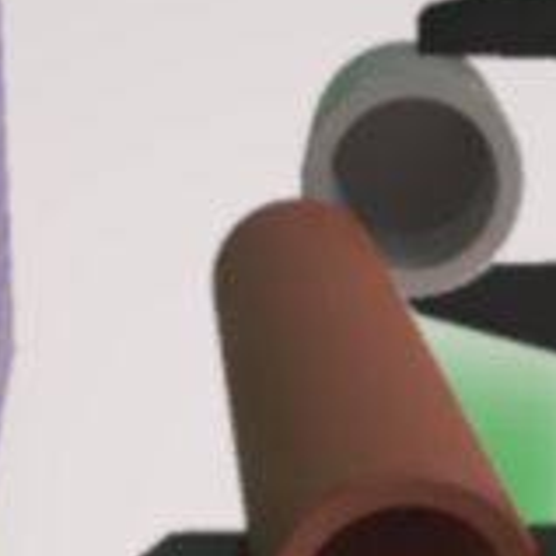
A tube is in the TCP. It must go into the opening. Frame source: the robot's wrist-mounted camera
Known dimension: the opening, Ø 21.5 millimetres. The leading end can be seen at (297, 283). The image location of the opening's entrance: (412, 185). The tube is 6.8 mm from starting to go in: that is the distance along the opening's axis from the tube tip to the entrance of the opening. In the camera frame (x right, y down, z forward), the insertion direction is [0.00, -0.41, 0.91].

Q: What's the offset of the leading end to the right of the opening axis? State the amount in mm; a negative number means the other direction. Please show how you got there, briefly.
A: Leading end at (297, 283), opening at (412, 185)
Gap along the axis ≈ 6.8 mm
Pushed straight in, it lands at (299, 269)
Its miss has a component of 113.8 px left
Scale that way ≈ 7.93 px/mm
Offset = 113.8 / 7.93 = 14.4 mm
So: -14.4
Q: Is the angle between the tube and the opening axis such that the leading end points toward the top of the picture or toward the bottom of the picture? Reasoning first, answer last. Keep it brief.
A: Leading end at (297, 283)
50 mm back along its center line: (346, 432)
If it were straight, that would be at (271, 420)
The difference has a component of 13.9 px toward the bottom of the picture
At about 10.15 px/mm, that's 13.9 / 10.15 = 1.4 mm
Its back end leans asin(1.4 / 50) = 2° that way, so its leading end points toward the top of the picture
So: Up
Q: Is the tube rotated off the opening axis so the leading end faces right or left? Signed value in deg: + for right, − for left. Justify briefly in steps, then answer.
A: Leading end at (297, 283)
50 mm back along its center line: (346, 432)
If it were straight, that would be at (271, 420)
The difference has a component of 74.9 px right
At about 10.77 px/mm, that's 74.9 / 10.77 = 7.0 mm
Its back end leans asin(7.0 / 50) = 8° that way, so its leading end points left
So: -8
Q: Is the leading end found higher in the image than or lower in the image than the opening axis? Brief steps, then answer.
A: Leading end at (297, 283), opening at (412, 185)
Gap along the axis ≈ 6.8 mm
Pushed straight in, it lands at (299, 269)
Its miss has a component of 84.1 px toward the bottom of the picture
Scale that way ≈ 7.91 px/mm
Offset = 84.1 / 7.91 = 10.6 mm
So: Lower
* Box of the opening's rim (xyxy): [327, 97, 498, 270]
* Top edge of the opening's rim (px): (413, 96)
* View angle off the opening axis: 11 deg
